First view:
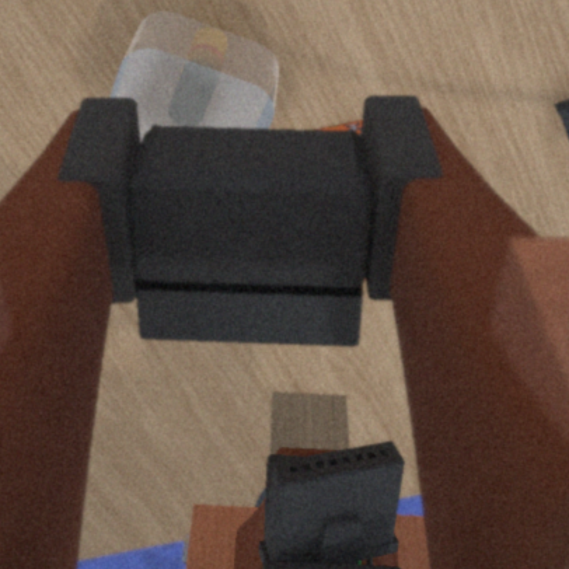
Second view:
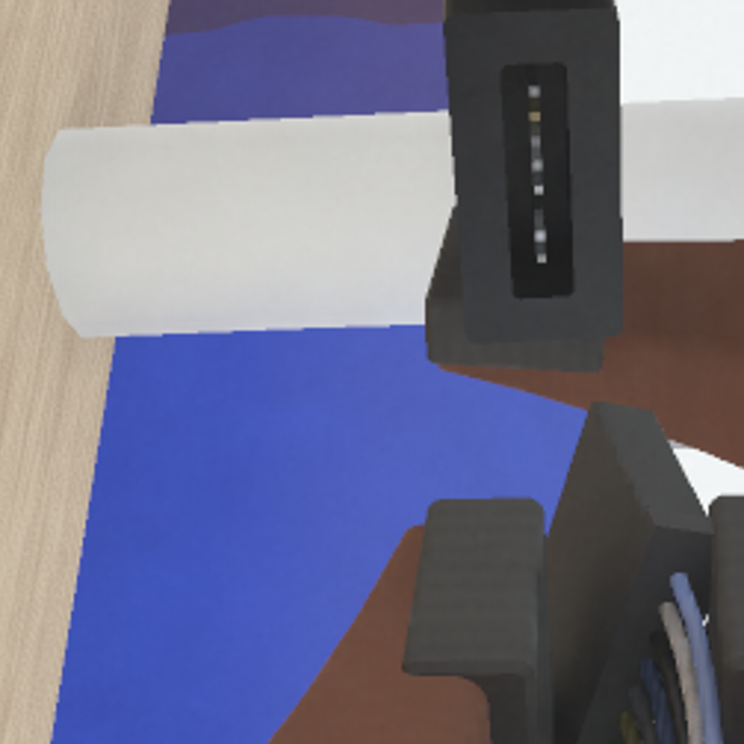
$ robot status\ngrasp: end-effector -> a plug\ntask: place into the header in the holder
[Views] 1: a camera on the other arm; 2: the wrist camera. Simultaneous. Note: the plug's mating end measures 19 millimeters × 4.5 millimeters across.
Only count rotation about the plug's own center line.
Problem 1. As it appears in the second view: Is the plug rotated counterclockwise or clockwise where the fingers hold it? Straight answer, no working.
clockwise
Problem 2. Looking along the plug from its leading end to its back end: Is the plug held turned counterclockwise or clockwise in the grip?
counterclockwise
